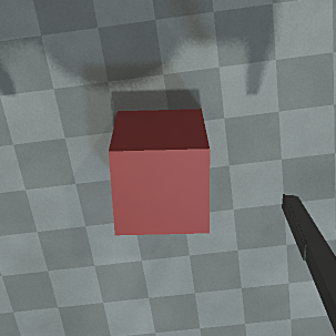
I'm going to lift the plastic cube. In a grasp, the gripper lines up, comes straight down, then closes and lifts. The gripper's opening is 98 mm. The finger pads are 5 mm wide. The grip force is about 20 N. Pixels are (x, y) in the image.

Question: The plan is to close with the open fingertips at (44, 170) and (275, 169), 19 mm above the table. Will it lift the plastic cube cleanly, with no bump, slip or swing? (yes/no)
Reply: yes
